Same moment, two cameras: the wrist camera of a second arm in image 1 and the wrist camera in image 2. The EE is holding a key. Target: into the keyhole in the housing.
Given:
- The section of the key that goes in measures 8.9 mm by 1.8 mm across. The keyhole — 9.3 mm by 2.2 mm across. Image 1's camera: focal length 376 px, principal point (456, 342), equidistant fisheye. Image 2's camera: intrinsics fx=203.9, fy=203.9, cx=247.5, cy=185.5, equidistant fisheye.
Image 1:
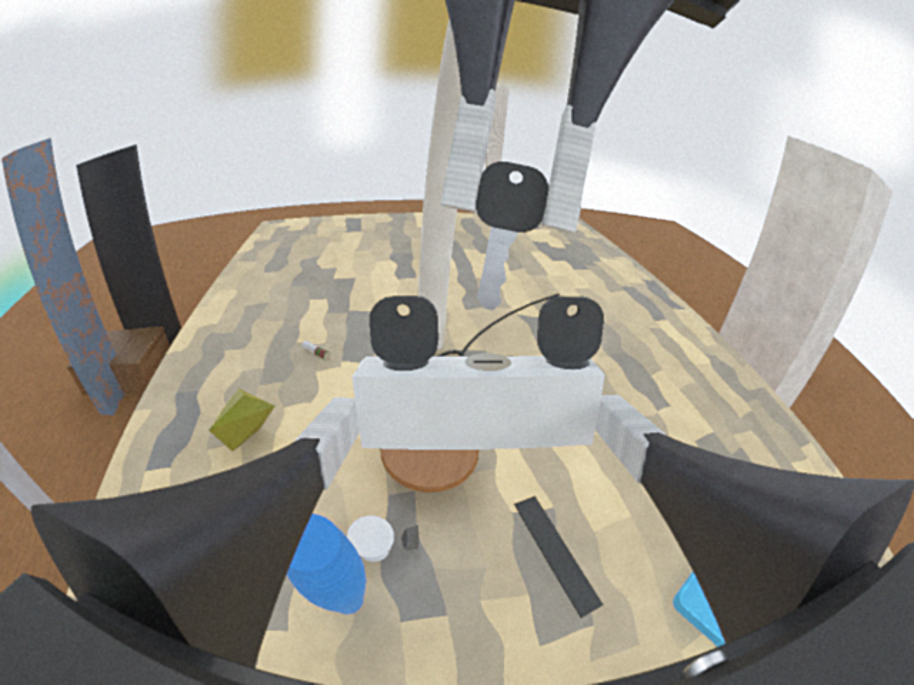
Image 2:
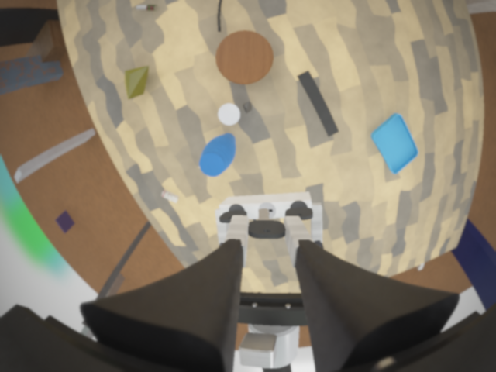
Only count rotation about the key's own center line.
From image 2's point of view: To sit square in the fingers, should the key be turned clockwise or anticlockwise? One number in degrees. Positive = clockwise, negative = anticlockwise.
0.0
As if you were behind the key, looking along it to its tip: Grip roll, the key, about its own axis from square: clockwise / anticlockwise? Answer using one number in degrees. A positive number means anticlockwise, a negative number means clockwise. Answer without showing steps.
0.0
